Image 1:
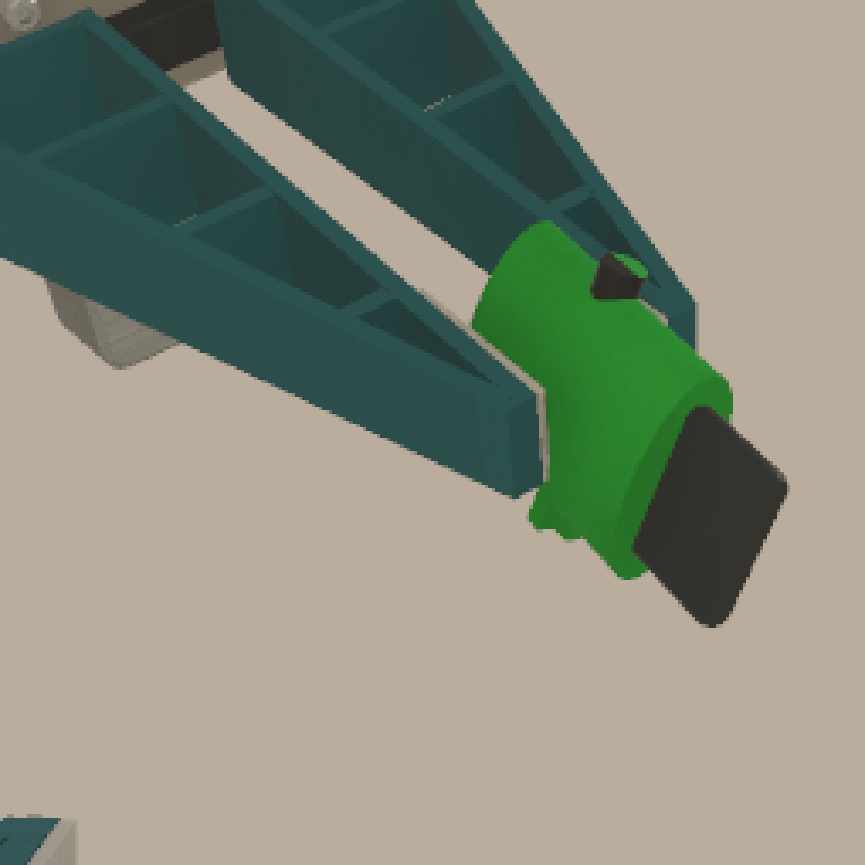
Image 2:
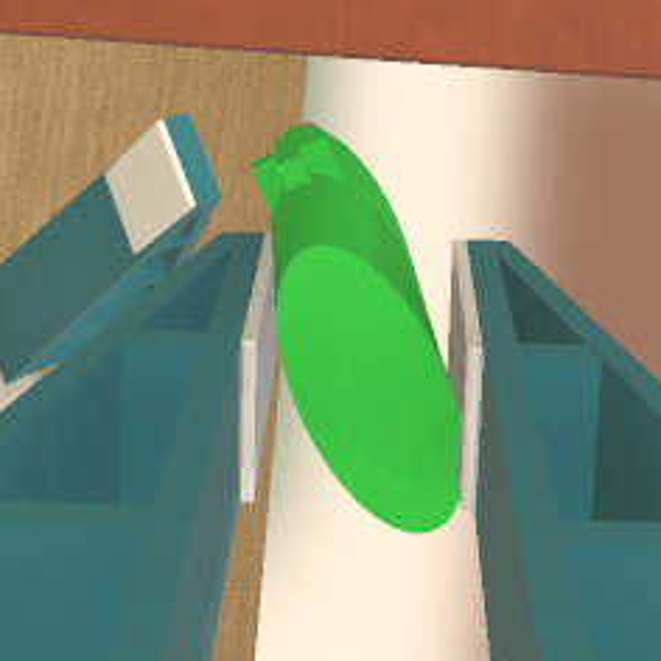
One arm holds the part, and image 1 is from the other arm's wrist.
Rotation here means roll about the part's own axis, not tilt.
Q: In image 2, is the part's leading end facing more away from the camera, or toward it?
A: Away

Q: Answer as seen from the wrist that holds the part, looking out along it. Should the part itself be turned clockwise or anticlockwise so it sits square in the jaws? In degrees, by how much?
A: 25 deg clockwise
